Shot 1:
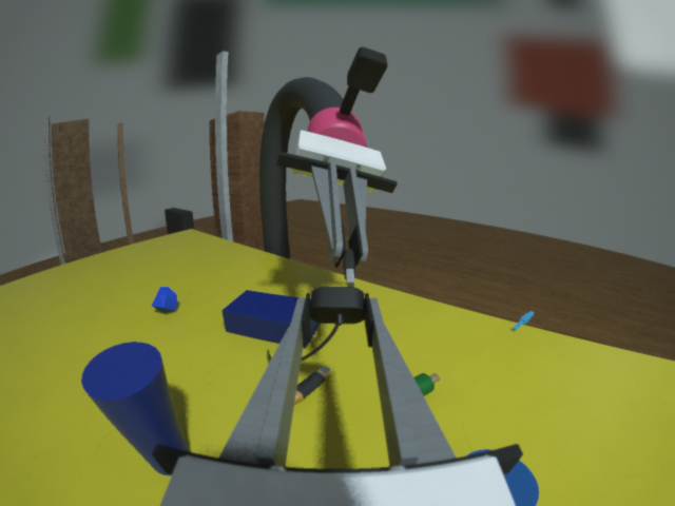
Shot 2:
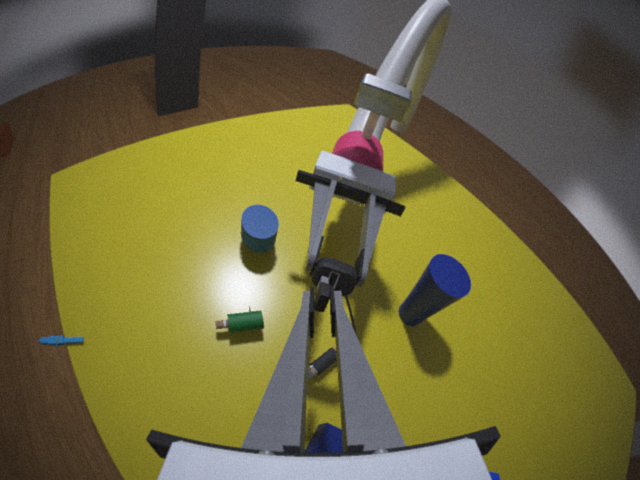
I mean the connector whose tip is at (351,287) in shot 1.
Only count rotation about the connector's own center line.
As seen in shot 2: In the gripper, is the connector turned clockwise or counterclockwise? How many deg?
clockwise, 20°
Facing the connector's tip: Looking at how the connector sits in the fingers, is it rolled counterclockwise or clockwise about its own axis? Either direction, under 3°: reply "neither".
counterclockwise
